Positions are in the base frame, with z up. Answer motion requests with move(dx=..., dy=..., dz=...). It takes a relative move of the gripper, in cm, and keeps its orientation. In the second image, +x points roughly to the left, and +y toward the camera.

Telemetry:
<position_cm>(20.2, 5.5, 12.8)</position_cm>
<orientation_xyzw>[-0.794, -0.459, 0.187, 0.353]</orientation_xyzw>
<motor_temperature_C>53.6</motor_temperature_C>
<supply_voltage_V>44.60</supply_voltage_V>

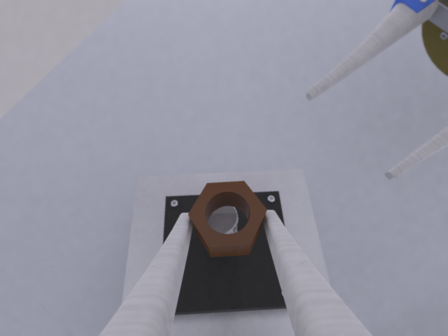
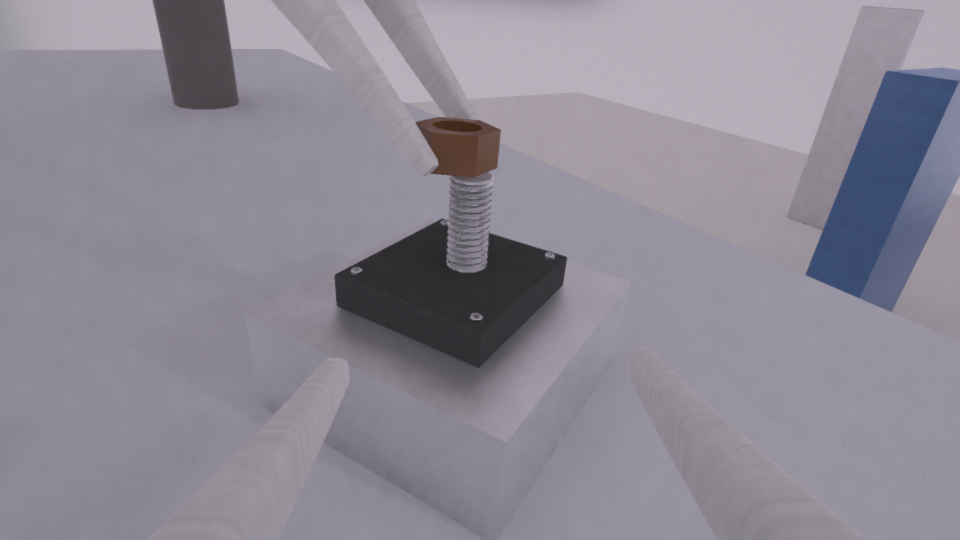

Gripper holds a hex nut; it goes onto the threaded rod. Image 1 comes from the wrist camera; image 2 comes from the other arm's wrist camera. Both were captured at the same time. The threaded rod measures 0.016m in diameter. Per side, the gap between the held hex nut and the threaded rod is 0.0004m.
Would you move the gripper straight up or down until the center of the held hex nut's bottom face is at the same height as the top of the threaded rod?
move(dx=0.0, dy=0.0, dz=-0.3)
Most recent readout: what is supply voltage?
44.60 V
